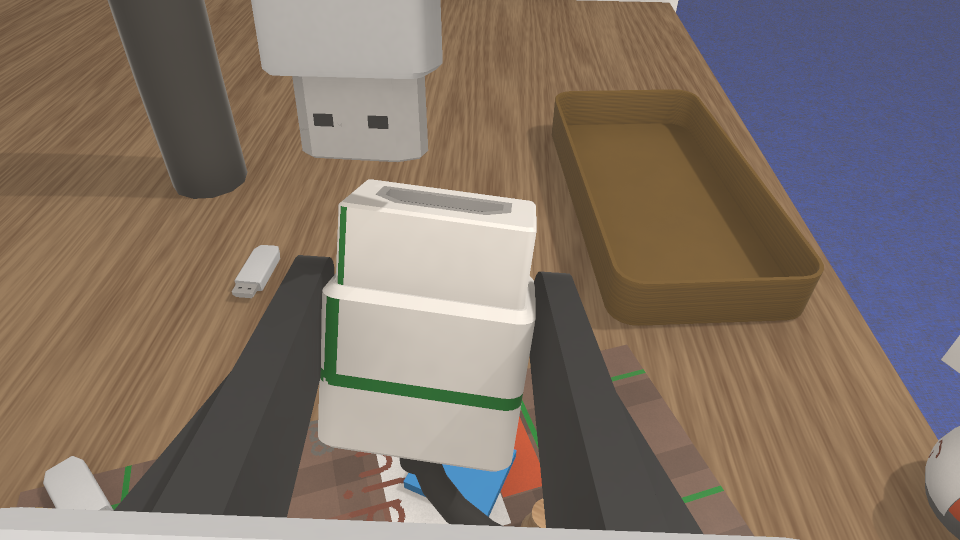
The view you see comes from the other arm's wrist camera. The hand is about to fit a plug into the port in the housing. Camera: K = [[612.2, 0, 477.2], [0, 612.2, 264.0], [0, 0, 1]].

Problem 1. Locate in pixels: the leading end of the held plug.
[362, 154]

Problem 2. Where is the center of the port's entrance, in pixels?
[444, 201]

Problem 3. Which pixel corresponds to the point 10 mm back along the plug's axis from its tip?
[353, 61]

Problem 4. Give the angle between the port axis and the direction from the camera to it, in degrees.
75

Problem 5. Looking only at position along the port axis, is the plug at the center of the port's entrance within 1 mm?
No

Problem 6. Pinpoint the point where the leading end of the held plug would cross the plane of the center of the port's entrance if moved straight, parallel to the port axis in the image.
[359, 202]

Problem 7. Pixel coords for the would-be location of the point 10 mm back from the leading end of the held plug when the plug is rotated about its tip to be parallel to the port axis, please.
[367, 61]

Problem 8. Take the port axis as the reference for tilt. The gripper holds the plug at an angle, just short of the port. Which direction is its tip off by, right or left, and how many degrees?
Right, 8 degrees

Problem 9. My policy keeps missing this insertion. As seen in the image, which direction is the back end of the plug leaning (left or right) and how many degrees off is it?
Left, 8 degrees

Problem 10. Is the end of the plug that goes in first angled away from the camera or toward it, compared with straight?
away

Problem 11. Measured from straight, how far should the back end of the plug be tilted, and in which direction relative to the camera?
5°, away from the camera

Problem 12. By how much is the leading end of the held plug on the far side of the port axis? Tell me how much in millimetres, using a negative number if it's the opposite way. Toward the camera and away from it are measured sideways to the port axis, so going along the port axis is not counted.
-3.8

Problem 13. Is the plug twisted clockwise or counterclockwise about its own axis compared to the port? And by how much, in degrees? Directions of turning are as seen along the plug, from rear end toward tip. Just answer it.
8° clockwise
